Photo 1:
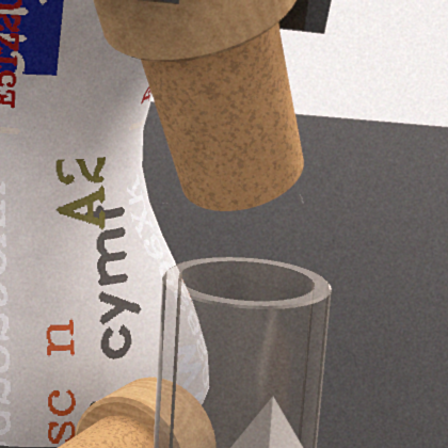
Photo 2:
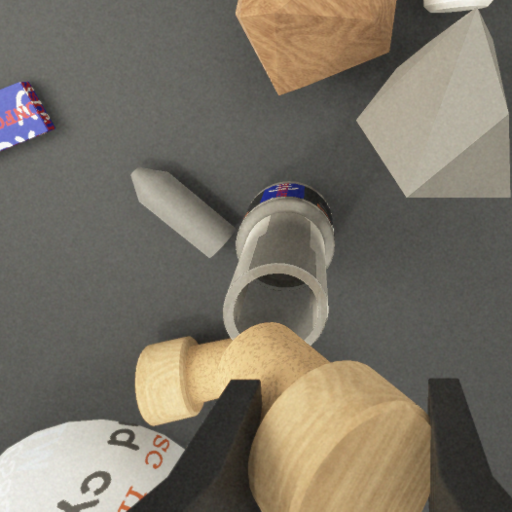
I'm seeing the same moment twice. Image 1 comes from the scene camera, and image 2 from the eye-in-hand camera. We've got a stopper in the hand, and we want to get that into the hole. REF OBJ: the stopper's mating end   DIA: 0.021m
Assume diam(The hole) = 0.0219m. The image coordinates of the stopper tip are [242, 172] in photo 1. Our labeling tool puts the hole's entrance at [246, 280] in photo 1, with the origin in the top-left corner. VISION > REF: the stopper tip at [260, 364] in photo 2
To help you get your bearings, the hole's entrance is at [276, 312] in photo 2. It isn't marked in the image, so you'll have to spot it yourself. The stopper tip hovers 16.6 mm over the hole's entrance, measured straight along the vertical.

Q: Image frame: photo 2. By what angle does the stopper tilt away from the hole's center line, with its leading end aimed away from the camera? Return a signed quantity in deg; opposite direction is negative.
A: 7
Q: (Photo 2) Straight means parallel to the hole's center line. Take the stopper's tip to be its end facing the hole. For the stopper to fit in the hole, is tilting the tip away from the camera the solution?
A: No
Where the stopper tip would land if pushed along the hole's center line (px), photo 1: [235, 271]
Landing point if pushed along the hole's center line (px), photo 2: [266, 328]
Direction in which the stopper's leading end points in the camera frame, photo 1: [0.25, 0.75, 0.62]
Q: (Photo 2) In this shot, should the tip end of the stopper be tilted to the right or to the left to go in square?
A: It should be tilted to the right.
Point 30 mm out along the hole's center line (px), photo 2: [266, 381]
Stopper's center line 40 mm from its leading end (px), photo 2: [352, 469]
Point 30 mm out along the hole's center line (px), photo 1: [259, 94]
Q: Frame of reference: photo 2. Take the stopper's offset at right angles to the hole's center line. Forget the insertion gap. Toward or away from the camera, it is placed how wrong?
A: Too far away from the camera
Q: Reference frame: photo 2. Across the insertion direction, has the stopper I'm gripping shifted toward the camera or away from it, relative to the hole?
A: It has shifted away from the camera.
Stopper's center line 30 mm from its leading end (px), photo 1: [200, 7]
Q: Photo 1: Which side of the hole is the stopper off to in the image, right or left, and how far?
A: Left, 2 mm
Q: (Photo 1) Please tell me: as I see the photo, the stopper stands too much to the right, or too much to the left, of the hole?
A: Too much to the left
